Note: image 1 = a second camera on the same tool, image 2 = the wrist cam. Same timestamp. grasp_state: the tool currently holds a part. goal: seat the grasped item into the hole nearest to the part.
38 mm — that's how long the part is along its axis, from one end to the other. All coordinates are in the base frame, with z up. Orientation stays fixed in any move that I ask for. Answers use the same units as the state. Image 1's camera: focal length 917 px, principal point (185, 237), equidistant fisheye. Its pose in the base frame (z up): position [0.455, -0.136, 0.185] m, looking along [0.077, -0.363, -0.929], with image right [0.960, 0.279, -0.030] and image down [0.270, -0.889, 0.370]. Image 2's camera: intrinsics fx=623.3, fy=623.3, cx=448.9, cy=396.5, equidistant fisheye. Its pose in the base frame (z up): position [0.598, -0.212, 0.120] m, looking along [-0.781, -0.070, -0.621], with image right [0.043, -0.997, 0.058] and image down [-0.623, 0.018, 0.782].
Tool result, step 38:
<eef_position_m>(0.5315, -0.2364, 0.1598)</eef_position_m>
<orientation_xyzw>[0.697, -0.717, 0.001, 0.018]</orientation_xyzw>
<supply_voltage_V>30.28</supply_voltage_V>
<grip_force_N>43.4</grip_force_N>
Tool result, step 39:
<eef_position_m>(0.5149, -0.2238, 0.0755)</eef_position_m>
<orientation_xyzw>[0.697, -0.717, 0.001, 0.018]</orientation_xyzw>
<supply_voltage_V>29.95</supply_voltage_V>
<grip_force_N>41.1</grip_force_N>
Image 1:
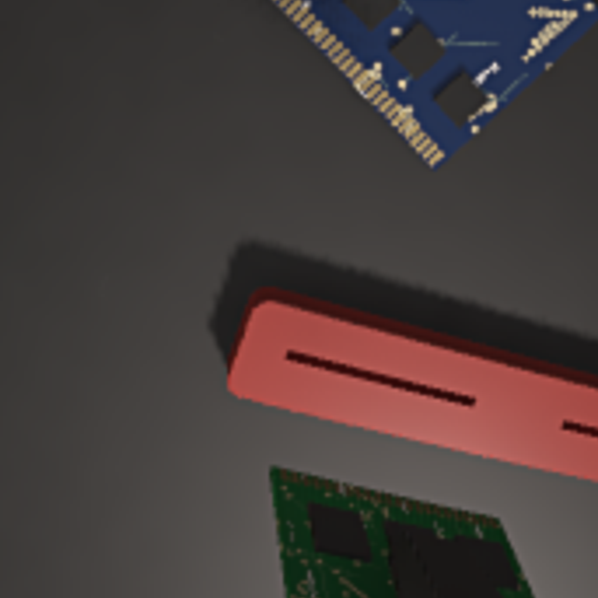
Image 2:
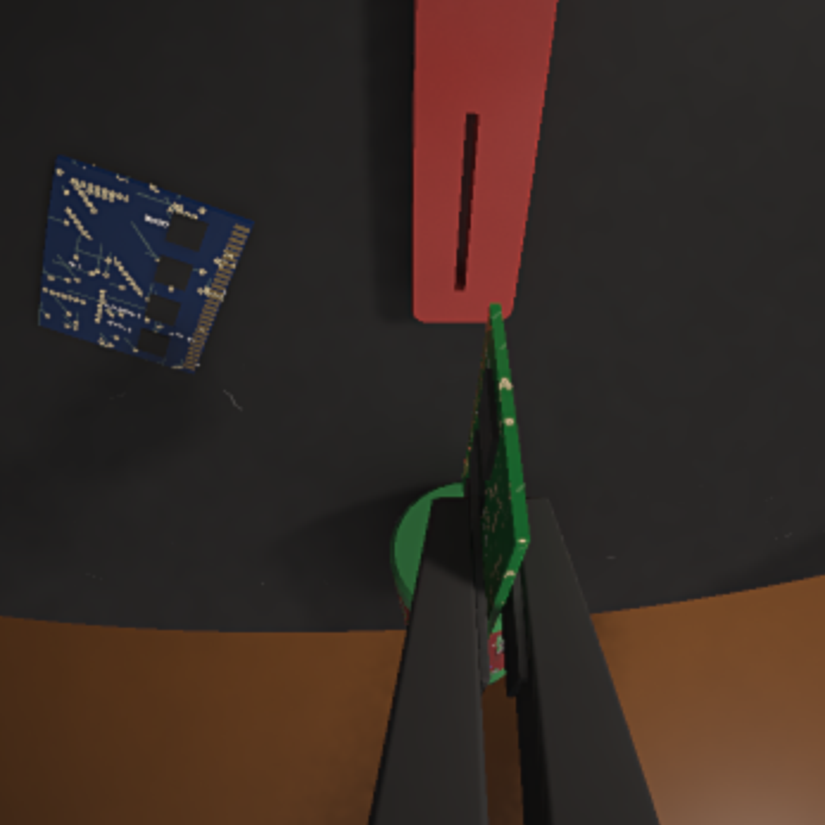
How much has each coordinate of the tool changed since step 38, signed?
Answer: (-0.0166, 0.0126, -0.0843)
